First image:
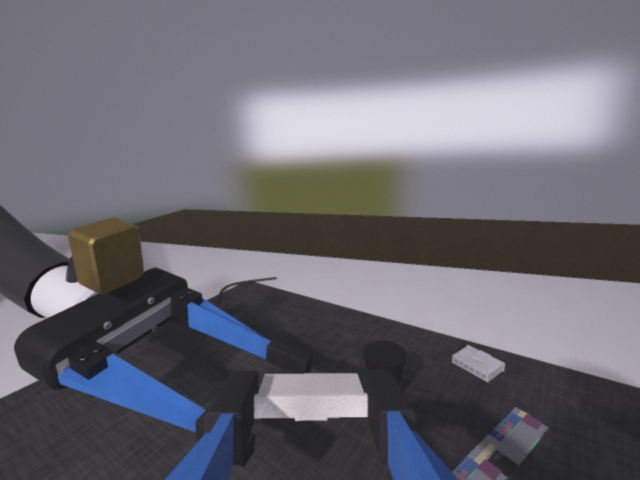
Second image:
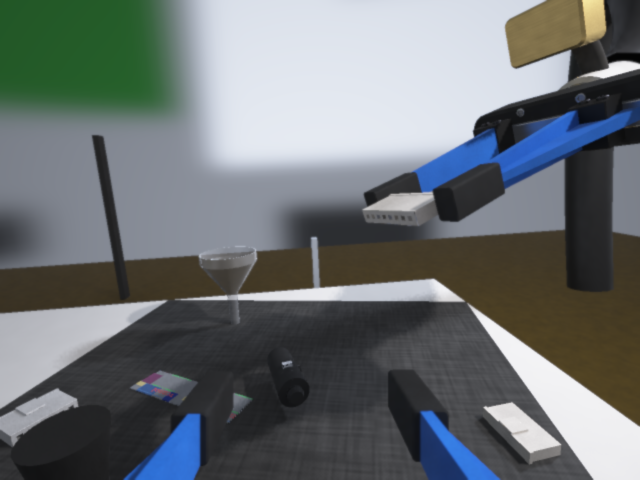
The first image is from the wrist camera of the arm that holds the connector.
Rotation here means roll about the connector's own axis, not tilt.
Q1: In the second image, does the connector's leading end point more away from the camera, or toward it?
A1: toward
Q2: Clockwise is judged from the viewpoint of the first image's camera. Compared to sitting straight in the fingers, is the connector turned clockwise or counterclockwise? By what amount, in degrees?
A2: 0 degrees
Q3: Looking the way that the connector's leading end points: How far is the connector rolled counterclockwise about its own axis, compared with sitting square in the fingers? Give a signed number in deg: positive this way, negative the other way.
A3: 0
